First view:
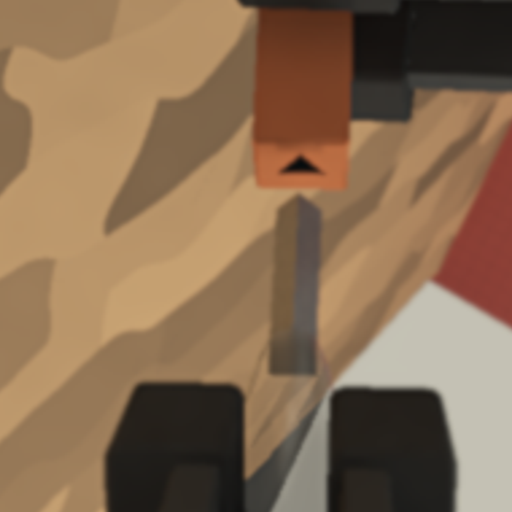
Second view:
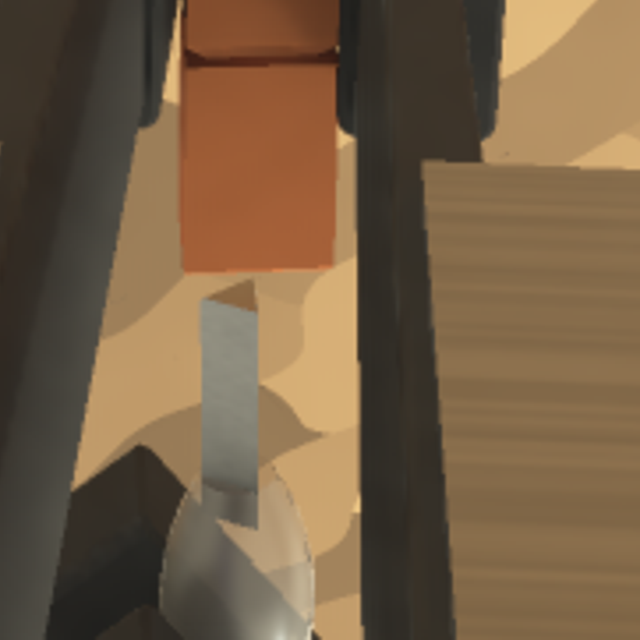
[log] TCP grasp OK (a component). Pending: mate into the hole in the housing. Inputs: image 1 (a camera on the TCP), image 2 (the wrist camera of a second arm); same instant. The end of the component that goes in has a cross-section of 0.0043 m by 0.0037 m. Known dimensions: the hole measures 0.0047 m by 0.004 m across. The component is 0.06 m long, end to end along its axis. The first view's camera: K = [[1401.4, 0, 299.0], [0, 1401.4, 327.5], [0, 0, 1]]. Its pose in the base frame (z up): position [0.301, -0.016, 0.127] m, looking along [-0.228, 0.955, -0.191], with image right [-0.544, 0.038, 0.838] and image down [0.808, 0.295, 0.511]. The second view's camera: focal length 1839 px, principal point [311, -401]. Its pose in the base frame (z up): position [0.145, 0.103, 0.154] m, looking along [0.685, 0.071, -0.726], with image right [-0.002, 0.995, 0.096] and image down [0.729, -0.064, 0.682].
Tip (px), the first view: [298, 203]
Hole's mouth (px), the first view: [301, 167]
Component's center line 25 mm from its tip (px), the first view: [287, 466]
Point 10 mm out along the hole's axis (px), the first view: [298, 264]
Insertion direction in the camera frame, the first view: [0.03, -0.93, 0.36]
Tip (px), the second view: [237, 296]
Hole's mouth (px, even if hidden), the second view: [253, 238]
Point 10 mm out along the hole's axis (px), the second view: [250, 373]
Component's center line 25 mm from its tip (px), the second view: [237, 619]
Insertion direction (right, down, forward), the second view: [0.03, -0.98, -0.20]
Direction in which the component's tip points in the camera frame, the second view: [0.01, -0.98, -0.21]
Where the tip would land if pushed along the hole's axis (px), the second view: [238, 238]
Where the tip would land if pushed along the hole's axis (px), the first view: [300, 162]
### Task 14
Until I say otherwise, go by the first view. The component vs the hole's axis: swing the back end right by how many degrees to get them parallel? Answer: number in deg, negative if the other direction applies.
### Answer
0.6
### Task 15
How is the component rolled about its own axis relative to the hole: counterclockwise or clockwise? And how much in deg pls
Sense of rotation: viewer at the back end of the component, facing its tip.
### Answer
0.0°
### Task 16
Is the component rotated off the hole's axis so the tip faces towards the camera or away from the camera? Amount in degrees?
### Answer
Towards, 1.0°
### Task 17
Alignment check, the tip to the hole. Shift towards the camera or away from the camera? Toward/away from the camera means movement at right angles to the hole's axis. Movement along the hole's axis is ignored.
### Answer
Away
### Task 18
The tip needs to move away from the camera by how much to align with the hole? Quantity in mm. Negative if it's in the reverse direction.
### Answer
1.0
